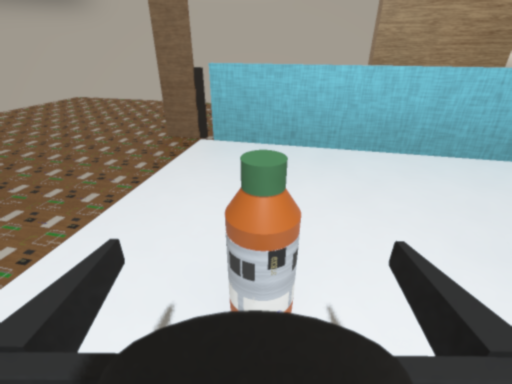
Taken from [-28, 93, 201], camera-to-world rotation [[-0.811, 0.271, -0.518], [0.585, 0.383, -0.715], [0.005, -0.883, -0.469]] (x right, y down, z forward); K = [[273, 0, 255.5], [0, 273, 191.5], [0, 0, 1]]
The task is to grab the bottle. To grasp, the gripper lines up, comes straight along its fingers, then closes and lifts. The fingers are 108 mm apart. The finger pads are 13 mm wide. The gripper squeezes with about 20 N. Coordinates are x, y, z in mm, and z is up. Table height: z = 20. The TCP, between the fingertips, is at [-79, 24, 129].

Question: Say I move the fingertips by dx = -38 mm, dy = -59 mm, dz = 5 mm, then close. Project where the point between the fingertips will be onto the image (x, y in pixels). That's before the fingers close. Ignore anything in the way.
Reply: [249, 170]

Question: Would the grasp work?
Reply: Yes

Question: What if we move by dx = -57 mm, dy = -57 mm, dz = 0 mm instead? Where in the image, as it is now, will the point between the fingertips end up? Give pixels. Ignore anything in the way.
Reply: [276, 171]

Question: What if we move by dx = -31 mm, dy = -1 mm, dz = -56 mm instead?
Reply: [299, 307]

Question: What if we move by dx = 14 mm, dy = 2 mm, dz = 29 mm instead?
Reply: [225, 199]

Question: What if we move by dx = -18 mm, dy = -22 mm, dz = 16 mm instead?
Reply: [259, 183]

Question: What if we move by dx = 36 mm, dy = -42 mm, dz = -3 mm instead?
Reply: [137, 236]

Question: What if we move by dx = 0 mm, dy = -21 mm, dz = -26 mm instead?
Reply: [232, 269]

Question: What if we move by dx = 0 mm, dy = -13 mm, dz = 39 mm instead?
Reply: [236, 149]

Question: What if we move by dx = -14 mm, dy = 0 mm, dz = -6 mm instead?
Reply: [282, 250]
